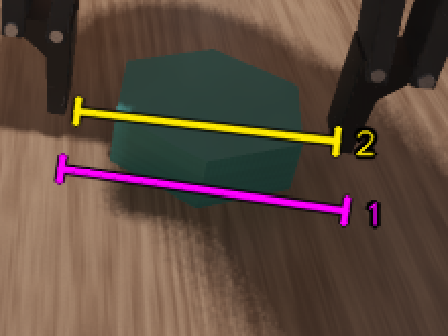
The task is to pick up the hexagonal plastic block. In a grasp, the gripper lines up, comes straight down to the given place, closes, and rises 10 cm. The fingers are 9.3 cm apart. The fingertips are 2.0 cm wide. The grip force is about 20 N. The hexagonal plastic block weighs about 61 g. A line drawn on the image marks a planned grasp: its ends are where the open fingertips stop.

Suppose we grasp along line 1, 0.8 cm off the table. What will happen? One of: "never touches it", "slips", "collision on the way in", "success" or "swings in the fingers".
slips
